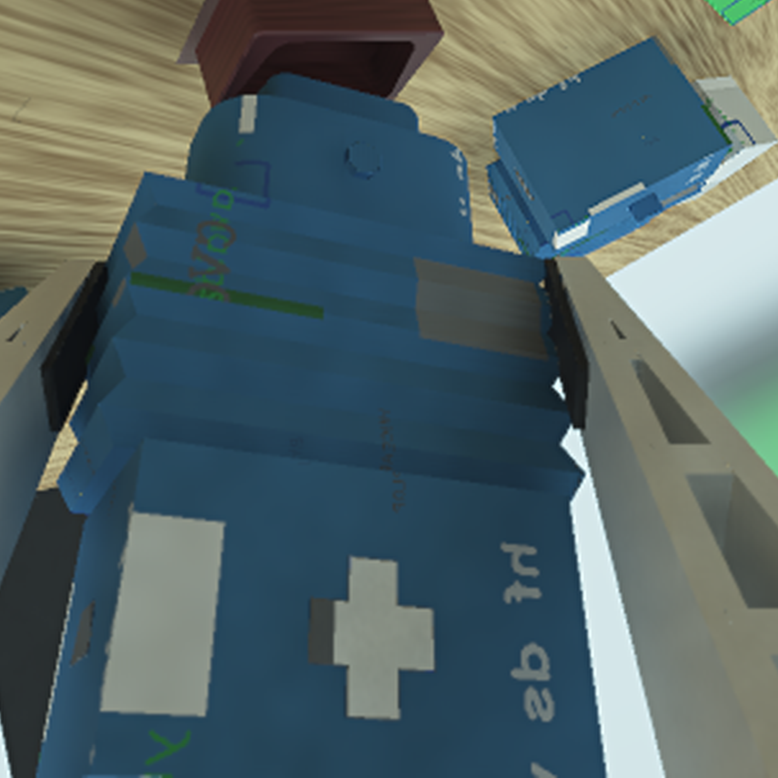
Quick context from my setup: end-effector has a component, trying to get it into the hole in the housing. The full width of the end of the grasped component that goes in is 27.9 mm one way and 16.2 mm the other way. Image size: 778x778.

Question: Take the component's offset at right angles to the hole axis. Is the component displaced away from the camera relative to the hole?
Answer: Yes
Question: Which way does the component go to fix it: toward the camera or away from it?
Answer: Toward the camera, 4.0 mm.
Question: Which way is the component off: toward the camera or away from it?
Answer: Away from the camera, 4.0 mm.
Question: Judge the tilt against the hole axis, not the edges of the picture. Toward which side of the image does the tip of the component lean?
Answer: Right
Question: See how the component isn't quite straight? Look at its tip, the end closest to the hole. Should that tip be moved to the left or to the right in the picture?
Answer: Left
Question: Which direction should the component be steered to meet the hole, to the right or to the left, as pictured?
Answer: It should be steered to the right.
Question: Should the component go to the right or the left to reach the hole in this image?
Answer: The right
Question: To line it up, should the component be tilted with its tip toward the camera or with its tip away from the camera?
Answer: Tilt it 12° with its tip toward the camera.
